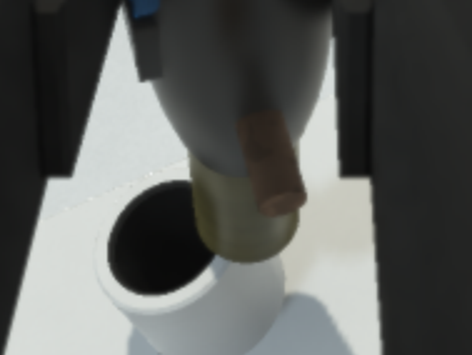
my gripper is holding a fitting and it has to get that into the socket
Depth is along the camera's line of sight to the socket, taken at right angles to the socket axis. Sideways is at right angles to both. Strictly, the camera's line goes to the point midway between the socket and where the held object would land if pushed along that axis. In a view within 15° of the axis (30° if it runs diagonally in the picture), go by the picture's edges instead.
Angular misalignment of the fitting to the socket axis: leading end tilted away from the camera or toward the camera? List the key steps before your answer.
Leading end at x=247, y=216
30 mm back along its center line: x=237, y=56
If it were straight, that would be at x=122, y=46
The difference has a component of 65.5 px toward the camera
At about 8.82 px/mm, that's 65.5 / 8.82 = 7.4 mm
Its top leans asin(7.4 / 30) = 14° that way, so its leading end points away from the camera
Final answer: Away
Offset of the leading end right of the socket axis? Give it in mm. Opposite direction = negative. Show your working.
Leading end at x=247, y=216, socket at x=165, y=236
Gap along the axis ≈ 1.8 mm
Pushed straight in, it lands at x=254, y=225
Its miss has a component of 77.1 px right
Scale that way ≈ 10.19 px/mm
Offset = 77.1 / 10.19 = 7.6 mm
Final answer: 7.6
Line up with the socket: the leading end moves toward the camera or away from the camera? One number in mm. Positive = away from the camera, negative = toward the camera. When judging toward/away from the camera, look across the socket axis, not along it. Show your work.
Leading end at x=247, y=216, socket at x=165, y=236
Gap along the axis ≈ 1.8 mm
Pushed straight in, it lands at x=254, y=225
Its miss has a component of 48.4 px toward the camera
Scale that way ≈ 8.12 px/mm
Offset = 48.4 / 8.12 = 6.0 mm
Final answer: 6.0
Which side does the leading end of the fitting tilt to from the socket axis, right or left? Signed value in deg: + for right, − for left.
-13
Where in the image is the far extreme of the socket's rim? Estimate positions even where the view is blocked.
x=138, y=200
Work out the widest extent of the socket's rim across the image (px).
119 px
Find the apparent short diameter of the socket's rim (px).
92 px
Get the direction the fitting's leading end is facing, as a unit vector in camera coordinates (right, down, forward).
[0.00, 0.63, 0.78]
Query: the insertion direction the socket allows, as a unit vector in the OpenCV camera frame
[0.33, 0.65, 0.69]
